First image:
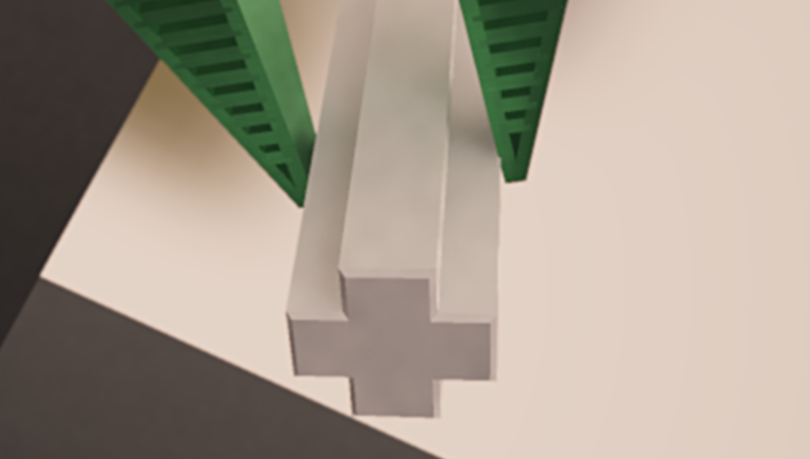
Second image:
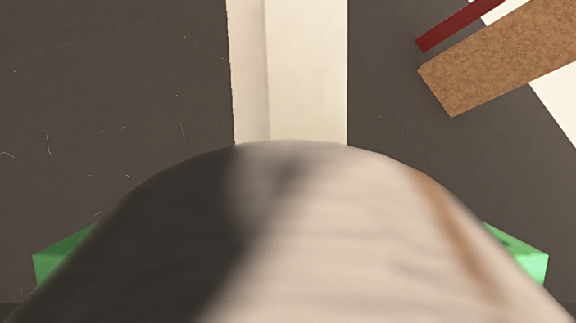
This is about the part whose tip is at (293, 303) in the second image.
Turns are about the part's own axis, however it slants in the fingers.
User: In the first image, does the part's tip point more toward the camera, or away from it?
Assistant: toward
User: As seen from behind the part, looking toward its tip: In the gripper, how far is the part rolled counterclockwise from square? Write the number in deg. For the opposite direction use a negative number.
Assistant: 10
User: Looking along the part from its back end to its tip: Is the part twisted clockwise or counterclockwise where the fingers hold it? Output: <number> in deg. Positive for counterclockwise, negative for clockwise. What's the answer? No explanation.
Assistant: 10
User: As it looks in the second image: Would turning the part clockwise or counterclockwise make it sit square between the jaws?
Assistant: clockwise
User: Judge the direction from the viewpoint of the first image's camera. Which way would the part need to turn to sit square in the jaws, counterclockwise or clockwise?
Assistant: counterclockwise
